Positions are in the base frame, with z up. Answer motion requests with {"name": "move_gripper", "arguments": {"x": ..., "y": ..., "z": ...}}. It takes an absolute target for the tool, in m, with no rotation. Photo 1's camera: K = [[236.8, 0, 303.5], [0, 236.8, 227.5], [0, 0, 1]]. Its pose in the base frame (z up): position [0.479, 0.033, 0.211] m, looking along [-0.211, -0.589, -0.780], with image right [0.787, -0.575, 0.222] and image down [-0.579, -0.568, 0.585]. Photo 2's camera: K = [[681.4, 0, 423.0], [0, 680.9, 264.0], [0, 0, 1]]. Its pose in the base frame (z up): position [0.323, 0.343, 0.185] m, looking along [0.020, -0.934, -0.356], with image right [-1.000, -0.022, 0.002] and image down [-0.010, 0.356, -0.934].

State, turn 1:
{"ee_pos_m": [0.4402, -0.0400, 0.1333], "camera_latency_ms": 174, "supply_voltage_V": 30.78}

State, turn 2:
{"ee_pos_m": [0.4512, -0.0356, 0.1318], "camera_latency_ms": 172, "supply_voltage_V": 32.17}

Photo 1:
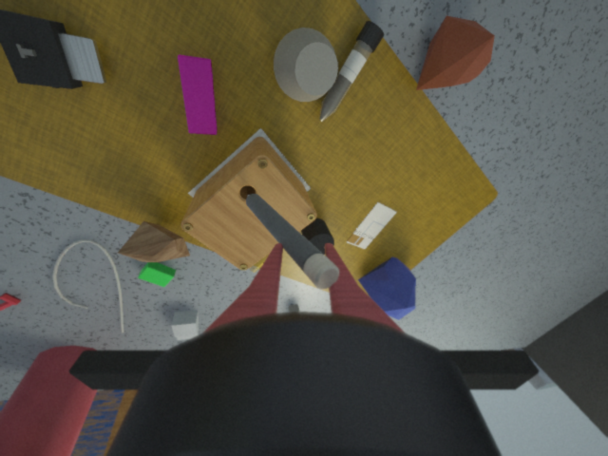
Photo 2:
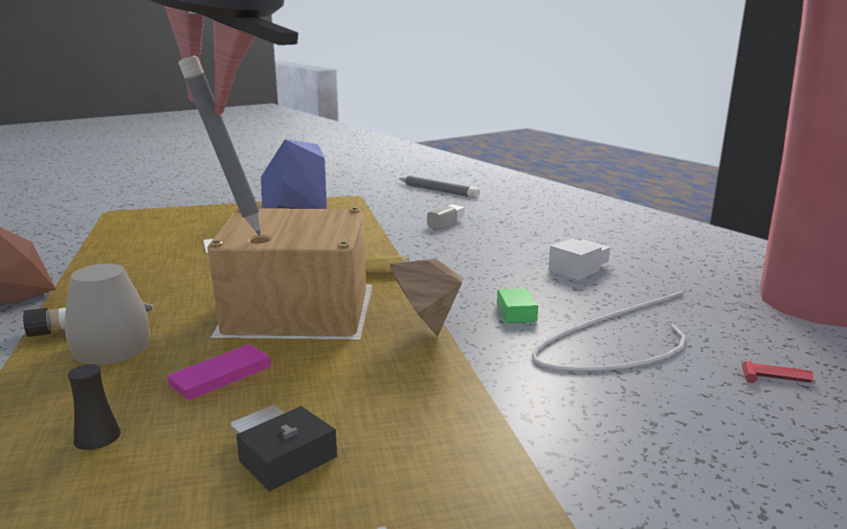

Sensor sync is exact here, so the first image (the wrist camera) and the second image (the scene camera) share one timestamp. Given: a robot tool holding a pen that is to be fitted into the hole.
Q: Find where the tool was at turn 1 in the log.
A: [0.4402, -0.0400, 0.1333]

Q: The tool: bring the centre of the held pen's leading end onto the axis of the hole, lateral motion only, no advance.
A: {"name": "move_gripper", "arguments": {"x": 0.4514, "y": -0.0353, "z": 0.1318}}
